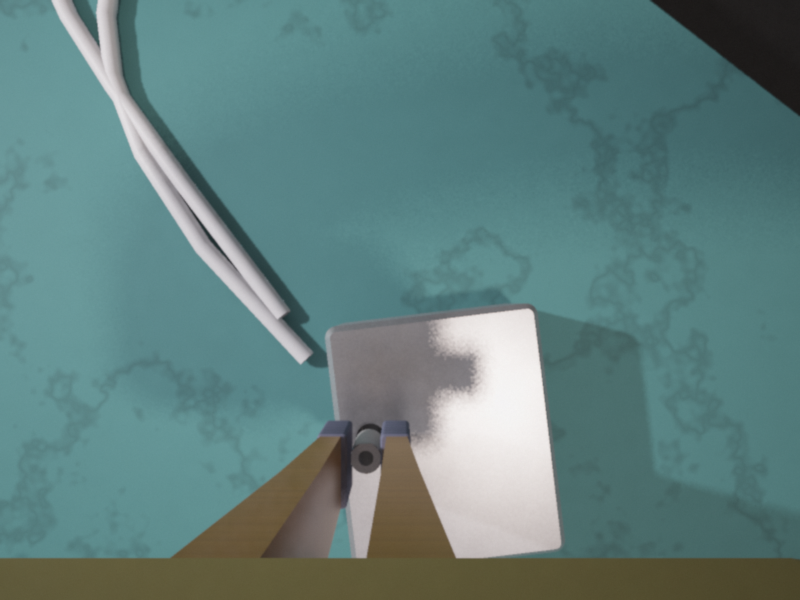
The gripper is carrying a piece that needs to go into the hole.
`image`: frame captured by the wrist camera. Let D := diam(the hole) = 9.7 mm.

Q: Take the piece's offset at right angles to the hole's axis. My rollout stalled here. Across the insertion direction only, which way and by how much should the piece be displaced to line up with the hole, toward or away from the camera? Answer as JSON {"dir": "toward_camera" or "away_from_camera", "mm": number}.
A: {"dir": "away_from_camera", "mm": 1}

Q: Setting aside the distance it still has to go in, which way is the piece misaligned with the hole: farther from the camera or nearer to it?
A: Nearer

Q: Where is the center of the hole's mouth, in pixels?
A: (370,438)

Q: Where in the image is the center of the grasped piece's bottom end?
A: (369,443)

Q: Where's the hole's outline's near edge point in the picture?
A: (373,424)

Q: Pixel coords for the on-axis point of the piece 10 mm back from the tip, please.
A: (367,452)

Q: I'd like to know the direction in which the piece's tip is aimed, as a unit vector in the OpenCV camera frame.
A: [0.00, 0.00, 1.00]

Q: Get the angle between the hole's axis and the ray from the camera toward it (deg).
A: 15.6°

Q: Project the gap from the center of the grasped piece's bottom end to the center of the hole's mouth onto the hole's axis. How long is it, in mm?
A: 8 mm
